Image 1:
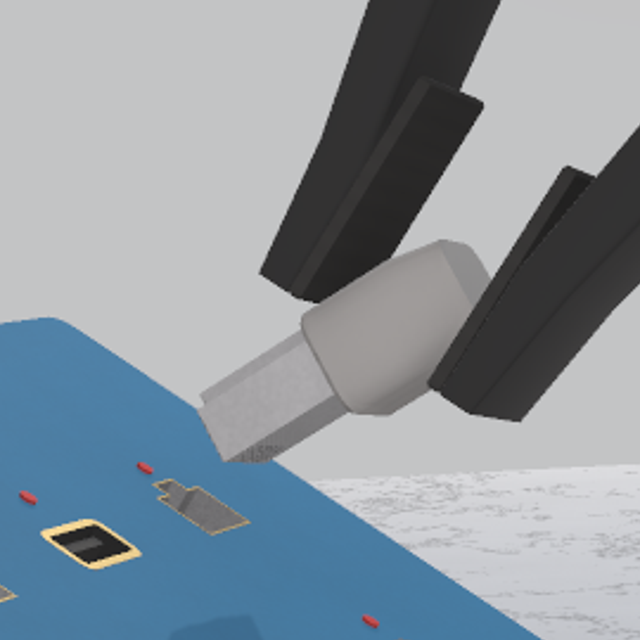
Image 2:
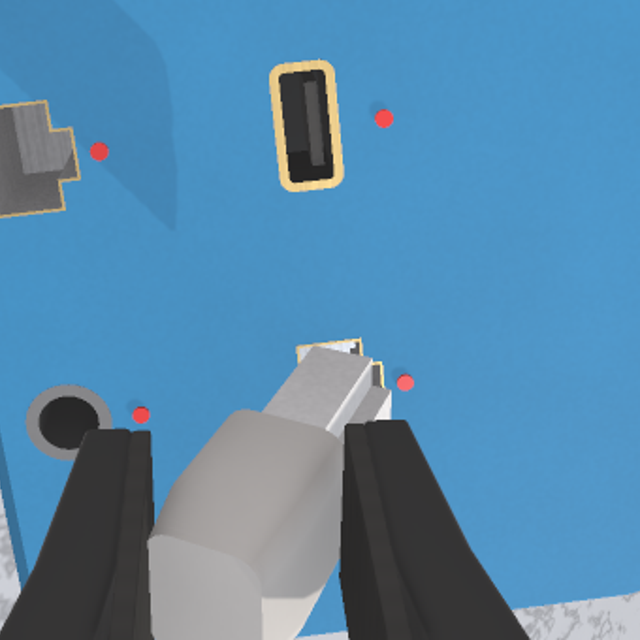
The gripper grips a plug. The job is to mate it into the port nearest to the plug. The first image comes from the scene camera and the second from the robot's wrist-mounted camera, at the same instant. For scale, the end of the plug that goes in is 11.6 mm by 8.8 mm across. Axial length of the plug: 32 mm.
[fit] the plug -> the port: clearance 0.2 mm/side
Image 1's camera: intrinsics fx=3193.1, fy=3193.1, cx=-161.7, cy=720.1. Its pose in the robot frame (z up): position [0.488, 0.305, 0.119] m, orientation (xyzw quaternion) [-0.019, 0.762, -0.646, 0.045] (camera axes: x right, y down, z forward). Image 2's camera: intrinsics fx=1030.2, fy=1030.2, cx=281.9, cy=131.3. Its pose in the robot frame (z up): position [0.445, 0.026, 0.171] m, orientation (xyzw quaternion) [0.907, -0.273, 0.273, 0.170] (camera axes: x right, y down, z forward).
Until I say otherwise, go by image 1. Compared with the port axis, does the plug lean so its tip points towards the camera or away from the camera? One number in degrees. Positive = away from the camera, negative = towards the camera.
7
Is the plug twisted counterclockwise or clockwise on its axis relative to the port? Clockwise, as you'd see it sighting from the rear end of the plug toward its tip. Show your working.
Across its tip, its midline runs from (212, 403) to (248, 472)
Matched to the port, that would run from (210, 403) to (249, 472)
So it's rolled about 6° clockwise
Final answer: Clockwise
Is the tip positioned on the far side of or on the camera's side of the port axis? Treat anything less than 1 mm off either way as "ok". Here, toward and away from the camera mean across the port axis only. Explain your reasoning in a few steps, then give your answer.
Image 1: tip at (230, 438), port at (204, 510)
Image 2: tip at (342, 397), port at (333, 390)
Let g be the gap along the axis, d the offset away from image 1's camera, and s the offset to the right in image 1
s ≈ -1.6 mm
In image 1 it looks 8.3 mm out along the axis: 0.96 g + 0.28 d = 8.3
In image 2 it looks 0.9 mm out along the axis: 0.5 g + 0.85 d + 0.15 s = 0.9
Solving: g = 10.0 mm, d = -4.5 mm
Final answer: Camera's side
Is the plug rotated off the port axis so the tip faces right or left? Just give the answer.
Left
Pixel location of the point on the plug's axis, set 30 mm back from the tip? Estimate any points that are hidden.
(458, 295)
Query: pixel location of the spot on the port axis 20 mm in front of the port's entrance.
(292, 359)
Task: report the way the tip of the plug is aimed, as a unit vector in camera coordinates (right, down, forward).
[-0.75, 0.46, 0.47]
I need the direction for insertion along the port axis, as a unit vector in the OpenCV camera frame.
[-0.44, 0.81, 0.39]
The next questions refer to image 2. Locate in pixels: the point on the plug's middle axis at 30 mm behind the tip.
(215, 588)
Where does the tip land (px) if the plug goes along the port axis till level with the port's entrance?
(333, 353)
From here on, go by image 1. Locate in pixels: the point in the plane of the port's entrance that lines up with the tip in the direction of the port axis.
(186, 513)
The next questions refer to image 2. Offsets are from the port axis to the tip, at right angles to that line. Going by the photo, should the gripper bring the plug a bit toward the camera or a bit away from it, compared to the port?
A bit away from the camera, 4.7 mm.
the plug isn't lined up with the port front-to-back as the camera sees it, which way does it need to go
back, away from the camera
